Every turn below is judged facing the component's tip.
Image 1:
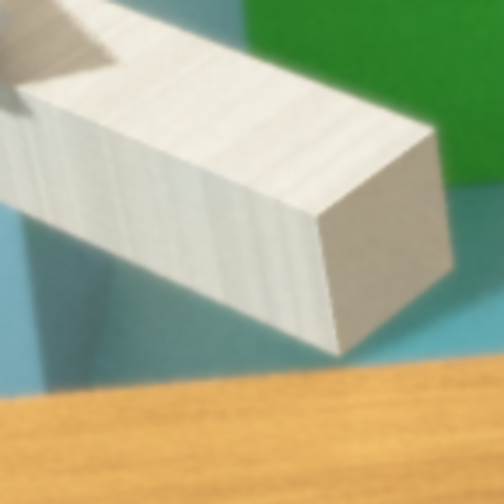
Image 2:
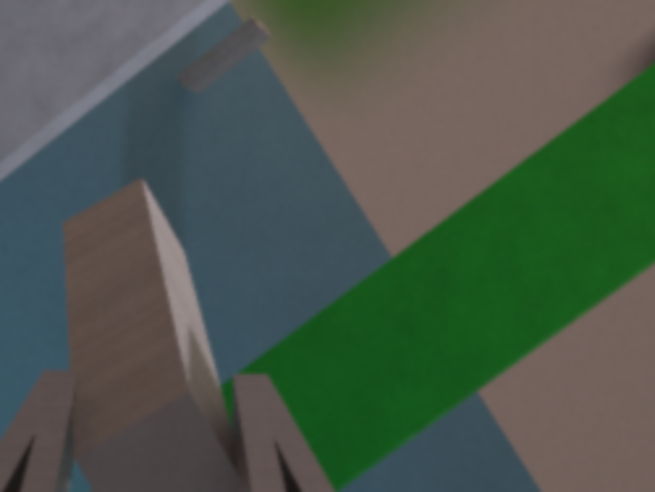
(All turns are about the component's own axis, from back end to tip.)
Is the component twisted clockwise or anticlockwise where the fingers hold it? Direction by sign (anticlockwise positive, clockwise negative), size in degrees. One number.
-29
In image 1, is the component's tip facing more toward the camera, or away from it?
toward
